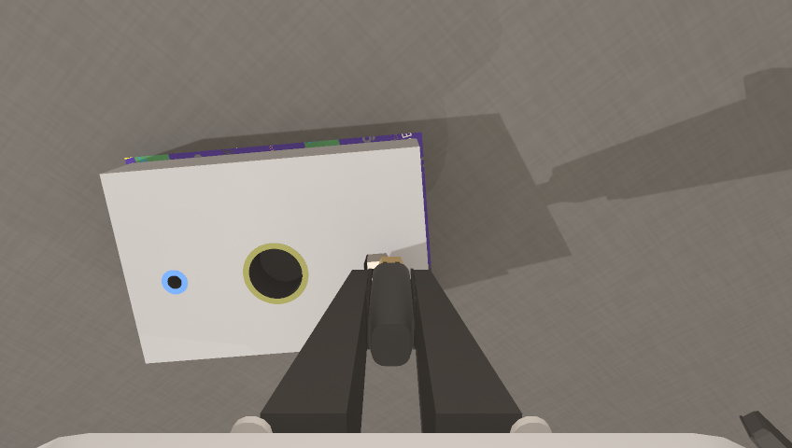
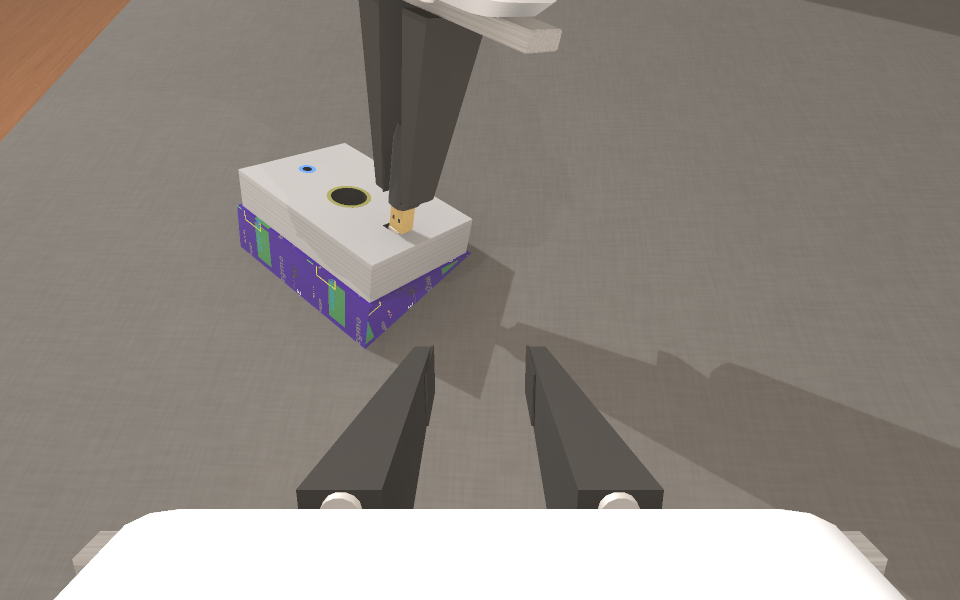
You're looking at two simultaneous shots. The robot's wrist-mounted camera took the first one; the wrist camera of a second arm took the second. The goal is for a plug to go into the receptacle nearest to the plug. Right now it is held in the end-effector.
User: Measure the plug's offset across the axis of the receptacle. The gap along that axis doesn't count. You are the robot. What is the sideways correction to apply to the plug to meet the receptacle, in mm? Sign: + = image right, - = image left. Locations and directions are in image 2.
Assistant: -3 mm
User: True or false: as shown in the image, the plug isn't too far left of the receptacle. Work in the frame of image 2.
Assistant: True
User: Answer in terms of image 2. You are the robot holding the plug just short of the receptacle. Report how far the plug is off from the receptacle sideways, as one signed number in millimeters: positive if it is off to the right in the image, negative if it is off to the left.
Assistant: +3 mm
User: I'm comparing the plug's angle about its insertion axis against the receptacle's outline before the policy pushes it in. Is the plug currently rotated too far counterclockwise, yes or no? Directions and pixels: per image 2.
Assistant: No.
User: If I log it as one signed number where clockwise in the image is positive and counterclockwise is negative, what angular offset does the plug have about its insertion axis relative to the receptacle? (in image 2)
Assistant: 5°
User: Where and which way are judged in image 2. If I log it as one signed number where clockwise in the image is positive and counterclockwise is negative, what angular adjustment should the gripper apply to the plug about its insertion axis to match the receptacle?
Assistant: -5°
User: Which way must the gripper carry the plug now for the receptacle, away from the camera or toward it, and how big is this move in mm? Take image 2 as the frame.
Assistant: Away from the camera, 3 mm.
